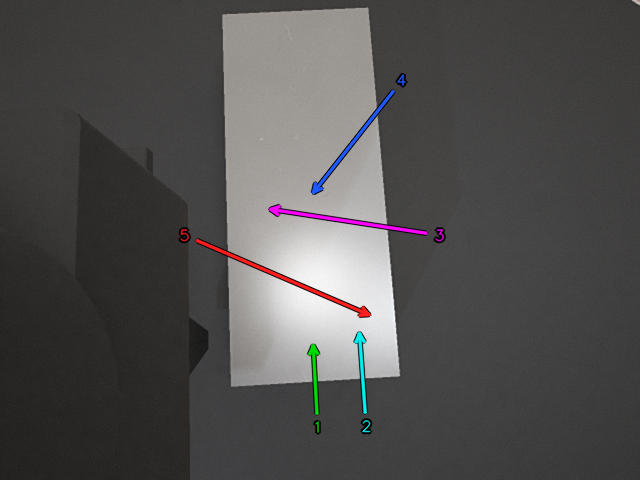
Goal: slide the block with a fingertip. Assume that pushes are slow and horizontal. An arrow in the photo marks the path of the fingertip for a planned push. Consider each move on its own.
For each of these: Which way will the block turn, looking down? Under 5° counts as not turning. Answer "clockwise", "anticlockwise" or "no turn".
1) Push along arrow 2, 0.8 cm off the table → no turn
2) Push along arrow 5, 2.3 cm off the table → anticlockwise
